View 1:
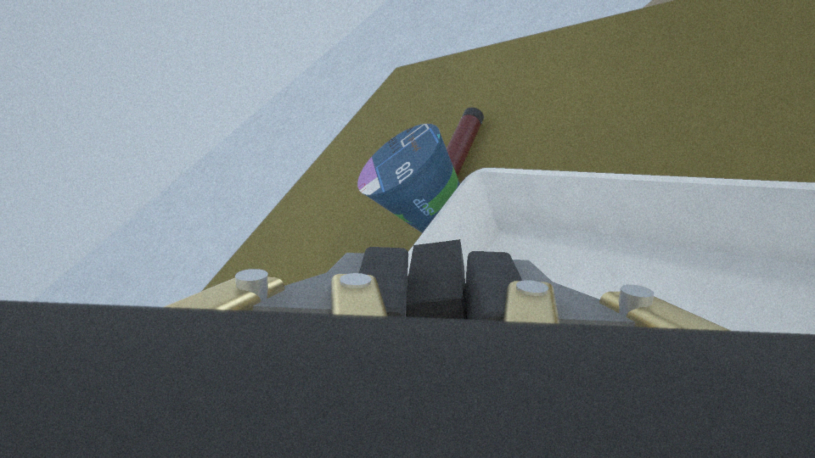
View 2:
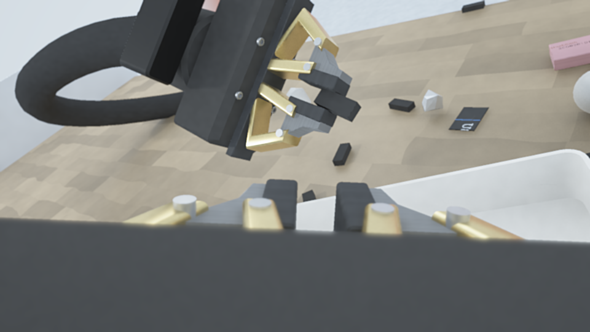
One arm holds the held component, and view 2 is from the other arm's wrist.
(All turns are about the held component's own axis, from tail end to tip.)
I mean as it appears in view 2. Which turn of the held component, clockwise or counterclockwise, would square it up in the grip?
Counterclockwise
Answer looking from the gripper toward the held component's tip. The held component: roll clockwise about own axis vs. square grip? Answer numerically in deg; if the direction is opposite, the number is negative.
-12
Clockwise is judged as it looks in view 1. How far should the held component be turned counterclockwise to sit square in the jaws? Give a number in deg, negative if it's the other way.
-12
